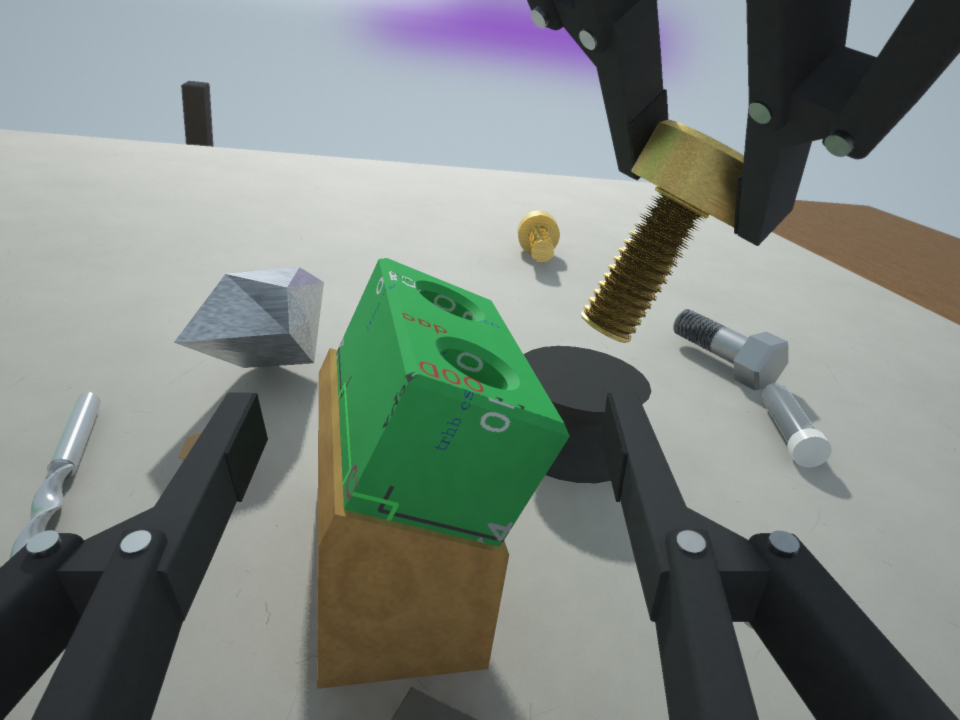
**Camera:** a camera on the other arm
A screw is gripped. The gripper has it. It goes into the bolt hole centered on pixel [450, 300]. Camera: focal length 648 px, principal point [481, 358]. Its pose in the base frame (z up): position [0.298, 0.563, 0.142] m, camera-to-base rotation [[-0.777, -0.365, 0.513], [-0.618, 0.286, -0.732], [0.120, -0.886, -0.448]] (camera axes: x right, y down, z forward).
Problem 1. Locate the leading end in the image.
[604, 328]
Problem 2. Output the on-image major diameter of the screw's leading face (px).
53 px
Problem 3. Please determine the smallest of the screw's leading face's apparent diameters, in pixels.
11 px
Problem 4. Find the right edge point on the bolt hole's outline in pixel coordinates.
[477, 315]
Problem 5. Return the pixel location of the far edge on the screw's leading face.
[604, 322]
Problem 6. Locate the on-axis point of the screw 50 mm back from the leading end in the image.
[708, 158]
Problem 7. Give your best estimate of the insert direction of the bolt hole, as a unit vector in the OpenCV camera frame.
[-0.45, 0.83, 0.33]
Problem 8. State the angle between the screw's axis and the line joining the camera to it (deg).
78°
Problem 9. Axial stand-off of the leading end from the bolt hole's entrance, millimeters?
11.8 mm
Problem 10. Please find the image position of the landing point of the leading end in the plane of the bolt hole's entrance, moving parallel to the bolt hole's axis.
[582, 363]
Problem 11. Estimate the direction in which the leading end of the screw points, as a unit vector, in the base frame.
[0.22, 0.27, -0.94]
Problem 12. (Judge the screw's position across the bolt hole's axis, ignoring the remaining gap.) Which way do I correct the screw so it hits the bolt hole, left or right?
left
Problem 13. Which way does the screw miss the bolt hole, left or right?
right
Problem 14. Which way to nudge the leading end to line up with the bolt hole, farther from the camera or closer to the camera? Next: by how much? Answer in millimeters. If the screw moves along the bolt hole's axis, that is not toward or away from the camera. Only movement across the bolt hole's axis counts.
Closer, 8.7 mm
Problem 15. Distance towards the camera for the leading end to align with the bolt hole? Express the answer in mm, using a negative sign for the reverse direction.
8.7
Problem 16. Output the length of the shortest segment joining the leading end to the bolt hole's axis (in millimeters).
41.1 mm
